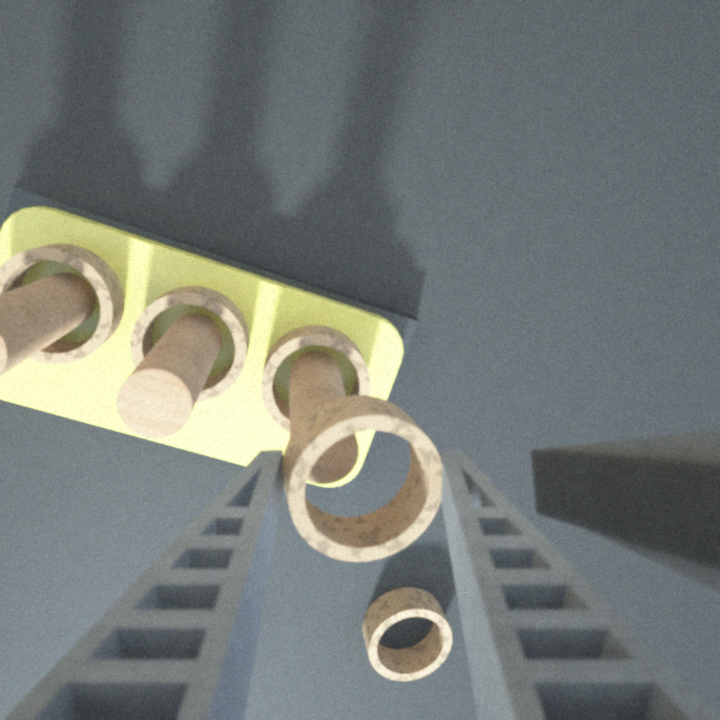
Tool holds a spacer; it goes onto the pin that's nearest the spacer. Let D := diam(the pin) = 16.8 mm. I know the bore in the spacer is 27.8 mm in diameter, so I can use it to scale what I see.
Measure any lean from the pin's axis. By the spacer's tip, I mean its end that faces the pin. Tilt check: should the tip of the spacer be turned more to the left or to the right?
right
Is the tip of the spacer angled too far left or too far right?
Too far left
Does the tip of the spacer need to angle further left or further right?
Further right
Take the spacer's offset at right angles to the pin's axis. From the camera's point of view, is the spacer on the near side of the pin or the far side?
The far side.
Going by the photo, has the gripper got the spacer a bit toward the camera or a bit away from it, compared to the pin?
A bit away from the camera, 3.2 mm.
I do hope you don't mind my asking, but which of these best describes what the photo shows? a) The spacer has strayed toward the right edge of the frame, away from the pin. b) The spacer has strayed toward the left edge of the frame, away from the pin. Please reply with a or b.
a
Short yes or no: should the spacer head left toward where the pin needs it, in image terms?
Yes
